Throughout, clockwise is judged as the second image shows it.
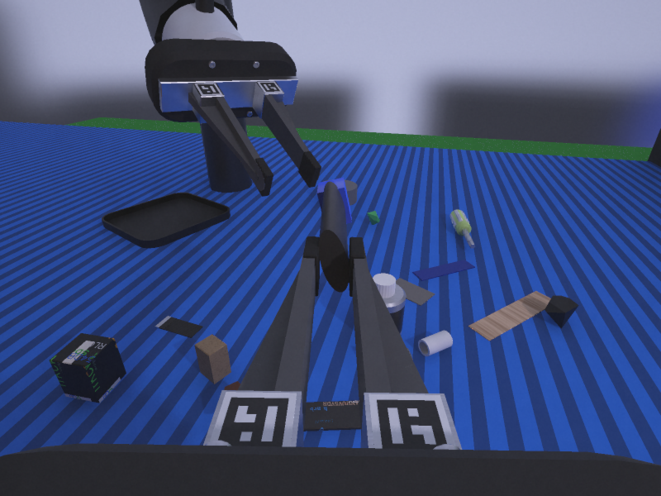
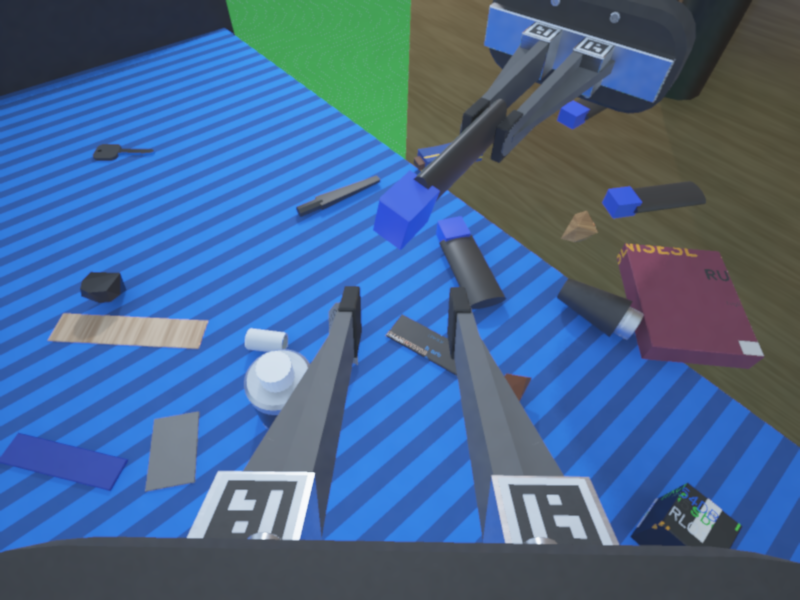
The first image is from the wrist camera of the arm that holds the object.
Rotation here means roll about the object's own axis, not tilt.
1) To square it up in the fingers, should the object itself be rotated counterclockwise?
yes
